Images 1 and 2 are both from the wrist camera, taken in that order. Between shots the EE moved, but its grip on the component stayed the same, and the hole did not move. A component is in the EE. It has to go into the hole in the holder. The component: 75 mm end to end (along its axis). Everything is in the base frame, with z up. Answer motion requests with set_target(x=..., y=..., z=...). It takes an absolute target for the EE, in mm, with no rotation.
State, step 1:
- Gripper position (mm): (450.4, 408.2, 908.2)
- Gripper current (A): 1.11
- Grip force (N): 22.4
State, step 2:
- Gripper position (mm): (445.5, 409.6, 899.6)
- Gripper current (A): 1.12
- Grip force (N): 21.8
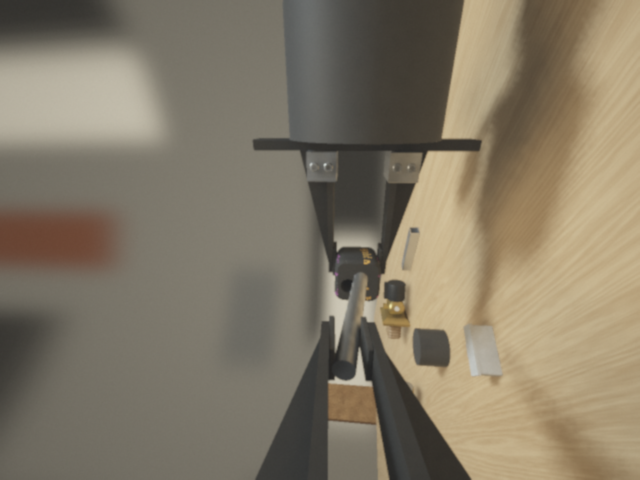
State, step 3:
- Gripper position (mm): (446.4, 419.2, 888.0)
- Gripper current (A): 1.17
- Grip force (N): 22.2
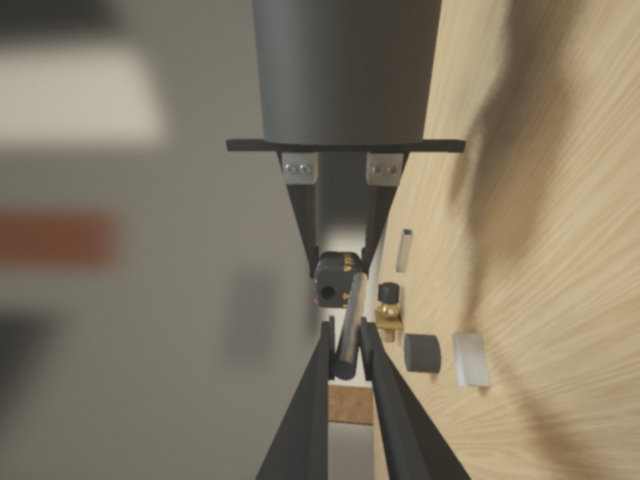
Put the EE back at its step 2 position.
set_target(x=445.5, y=409.6, z=899.6)
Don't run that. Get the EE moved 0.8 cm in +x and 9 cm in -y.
set_target(x=454.4, y=329.2, z=888.0)
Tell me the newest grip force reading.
22.2 N
